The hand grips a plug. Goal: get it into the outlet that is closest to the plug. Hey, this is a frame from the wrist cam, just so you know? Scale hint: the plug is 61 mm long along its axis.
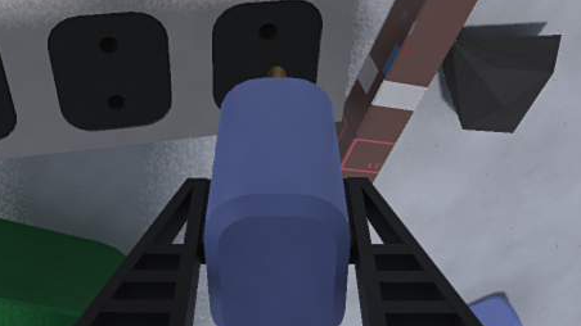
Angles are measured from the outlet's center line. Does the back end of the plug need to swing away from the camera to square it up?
Yes
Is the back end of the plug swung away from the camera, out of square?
No
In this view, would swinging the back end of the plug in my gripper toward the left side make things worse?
Yes
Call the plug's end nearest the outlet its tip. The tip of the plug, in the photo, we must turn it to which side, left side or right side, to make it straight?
left
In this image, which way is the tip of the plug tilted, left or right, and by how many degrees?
Right, 10.2 degrees
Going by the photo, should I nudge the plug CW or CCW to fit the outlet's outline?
Nudge it 2.3° CW.
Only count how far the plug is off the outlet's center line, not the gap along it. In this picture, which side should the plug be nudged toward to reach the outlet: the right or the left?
It should be nudged toward the right.
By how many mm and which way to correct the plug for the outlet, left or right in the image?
2 mm right
